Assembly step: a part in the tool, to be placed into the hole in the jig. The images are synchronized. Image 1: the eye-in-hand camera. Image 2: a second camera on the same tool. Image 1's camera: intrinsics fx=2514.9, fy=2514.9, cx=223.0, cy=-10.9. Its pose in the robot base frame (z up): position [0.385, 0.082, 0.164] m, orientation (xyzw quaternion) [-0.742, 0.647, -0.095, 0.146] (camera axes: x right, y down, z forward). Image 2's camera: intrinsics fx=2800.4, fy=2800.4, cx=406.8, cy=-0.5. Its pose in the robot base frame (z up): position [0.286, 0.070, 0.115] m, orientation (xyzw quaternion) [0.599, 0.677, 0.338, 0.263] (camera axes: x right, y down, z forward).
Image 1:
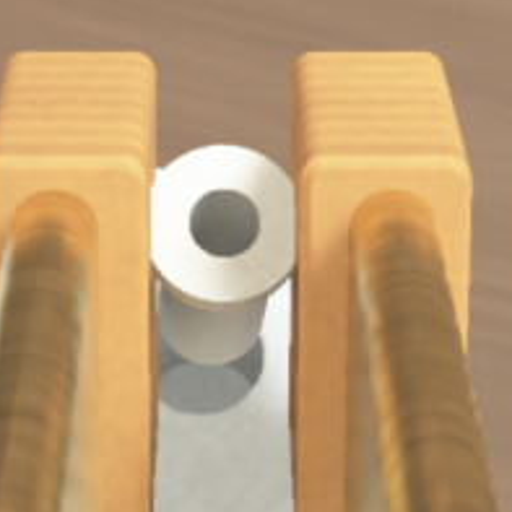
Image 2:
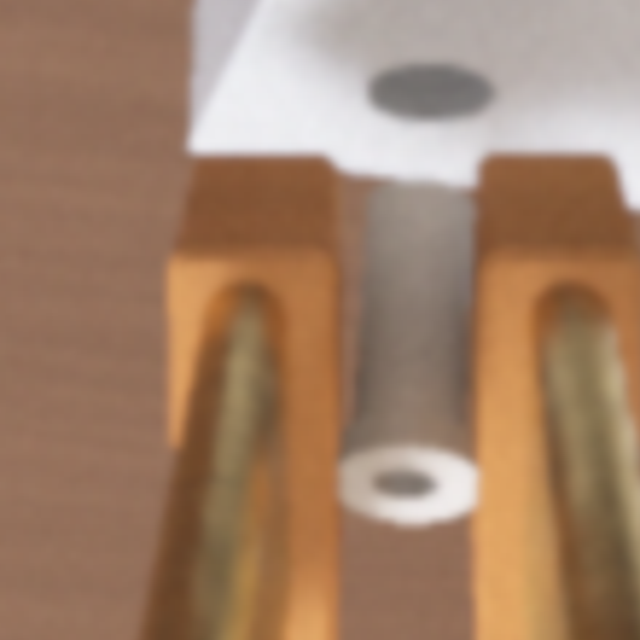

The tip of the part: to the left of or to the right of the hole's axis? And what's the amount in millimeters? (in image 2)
Left, 0.6 mm

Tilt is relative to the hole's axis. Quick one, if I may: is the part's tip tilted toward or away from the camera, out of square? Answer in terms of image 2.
Away

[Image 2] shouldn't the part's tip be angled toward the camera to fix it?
yes

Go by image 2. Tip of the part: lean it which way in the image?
Left

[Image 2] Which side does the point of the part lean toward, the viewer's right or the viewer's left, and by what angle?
The viewer's right, 2°

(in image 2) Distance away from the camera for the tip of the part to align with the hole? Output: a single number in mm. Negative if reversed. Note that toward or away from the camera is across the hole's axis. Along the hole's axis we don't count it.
0.4
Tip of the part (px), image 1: x=211, y=312
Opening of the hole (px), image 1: x=201, y=354
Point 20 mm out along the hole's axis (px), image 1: x=198, y=214
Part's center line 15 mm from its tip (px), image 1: x=222, y=237
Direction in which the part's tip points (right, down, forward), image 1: [-0.04, 0.38, 0.92]
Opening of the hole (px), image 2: x=429, y=95
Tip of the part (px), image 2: x=419, y=206
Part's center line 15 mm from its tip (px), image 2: x=408, y=441
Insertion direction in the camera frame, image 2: [0.00, -0.87, 0.49]
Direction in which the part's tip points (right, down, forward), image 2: [0.04, -0.80, 0.60]
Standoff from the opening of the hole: 7.3 mm
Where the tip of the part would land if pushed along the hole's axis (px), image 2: x=419, y=92
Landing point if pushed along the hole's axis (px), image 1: x=211, y=359
